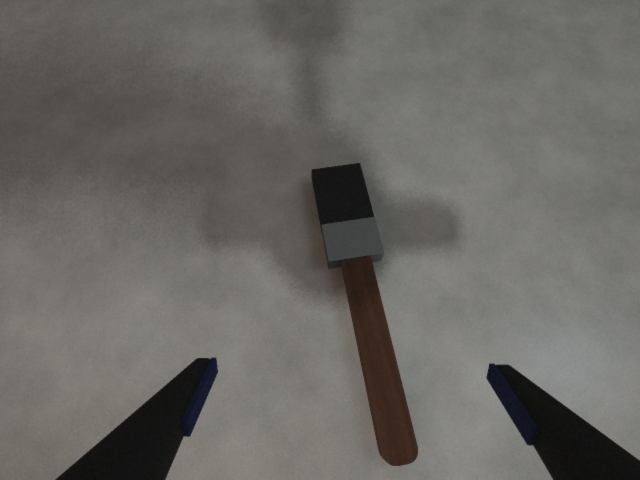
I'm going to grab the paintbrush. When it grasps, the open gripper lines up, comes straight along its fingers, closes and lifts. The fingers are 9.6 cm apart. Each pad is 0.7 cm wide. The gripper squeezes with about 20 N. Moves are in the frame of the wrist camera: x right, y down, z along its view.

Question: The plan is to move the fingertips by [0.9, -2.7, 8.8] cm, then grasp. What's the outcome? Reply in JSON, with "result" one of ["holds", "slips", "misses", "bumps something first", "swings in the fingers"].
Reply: {"result": "holds"}

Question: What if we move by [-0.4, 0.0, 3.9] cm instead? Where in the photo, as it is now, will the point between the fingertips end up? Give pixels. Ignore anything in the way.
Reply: [335, 336]

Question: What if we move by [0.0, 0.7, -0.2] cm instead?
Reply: [352, 389]

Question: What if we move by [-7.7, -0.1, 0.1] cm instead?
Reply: [136, 364]

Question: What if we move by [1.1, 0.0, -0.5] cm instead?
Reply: [384, 372]
